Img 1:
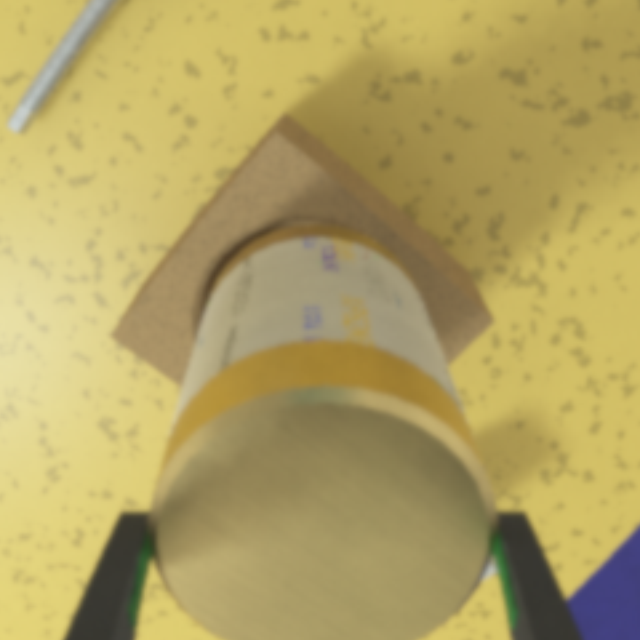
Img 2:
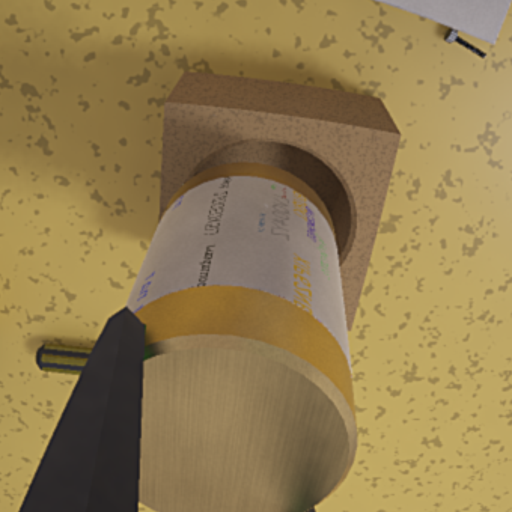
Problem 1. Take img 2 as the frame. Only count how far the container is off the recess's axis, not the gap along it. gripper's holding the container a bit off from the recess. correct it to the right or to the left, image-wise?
to the right
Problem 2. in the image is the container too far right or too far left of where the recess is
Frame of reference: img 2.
too far left
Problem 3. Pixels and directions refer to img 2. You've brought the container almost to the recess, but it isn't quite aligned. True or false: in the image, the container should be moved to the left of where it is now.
False
